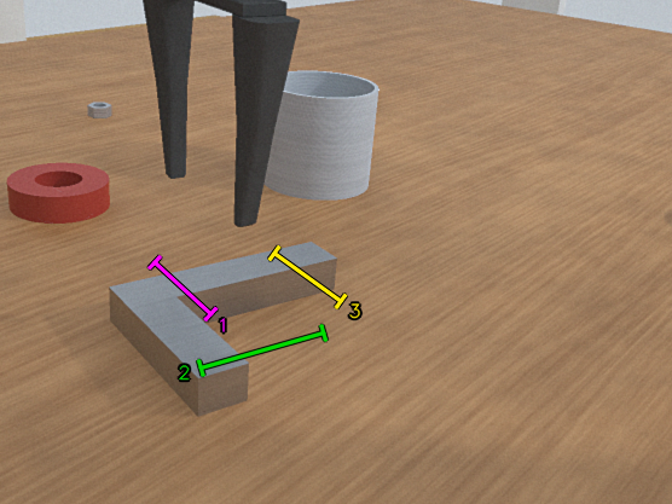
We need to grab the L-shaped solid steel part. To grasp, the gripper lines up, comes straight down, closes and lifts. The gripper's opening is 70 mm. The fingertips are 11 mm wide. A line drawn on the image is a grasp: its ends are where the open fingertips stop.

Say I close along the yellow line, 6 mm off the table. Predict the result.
It swings in the fingers, since they grip too far from its center of mass.
